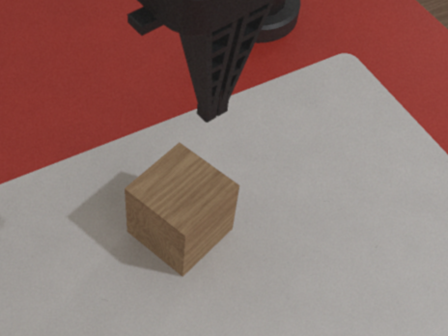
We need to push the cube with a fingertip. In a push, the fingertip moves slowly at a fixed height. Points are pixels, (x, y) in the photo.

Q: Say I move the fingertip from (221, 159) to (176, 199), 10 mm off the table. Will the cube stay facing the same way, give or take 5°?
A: No.
